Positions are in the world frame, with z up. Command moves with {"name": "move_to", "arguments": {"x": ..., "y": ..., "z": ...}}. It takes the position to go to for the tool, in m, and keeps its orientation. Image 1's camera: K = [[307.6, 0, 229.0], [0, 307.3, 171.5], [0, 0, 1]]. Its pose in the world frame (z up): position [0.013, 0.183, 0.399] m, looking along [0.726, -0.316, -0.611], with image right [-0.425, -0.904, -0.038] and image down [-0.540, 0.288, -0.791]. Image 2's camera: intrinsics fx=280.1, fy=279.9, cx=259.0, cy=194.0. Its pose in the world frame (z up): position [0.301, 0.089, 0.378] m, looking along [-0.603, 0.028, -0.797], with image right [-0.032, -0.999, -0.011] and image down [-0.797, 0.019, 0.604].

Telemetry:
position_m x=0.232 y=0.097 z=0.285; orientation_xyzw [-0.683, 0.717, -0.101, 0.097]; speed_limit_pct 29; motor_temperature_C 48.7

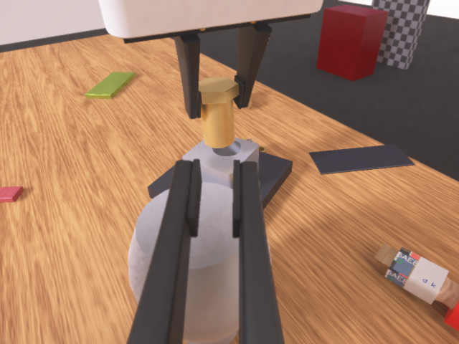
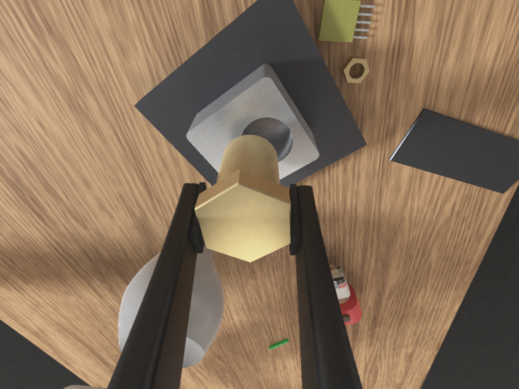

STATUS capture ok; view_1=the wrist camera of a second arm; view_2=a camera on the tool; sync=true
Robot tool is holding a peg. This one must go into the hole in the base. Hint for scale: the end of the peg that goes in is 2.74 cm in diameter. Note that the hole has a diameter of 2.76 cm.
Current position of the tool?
x=0.232 y=0.097 z=0.285

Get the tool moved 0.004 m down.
{"name": "move_to", "arguments": {"x": 0.232, "y": 0.097, "z": 0.281}}
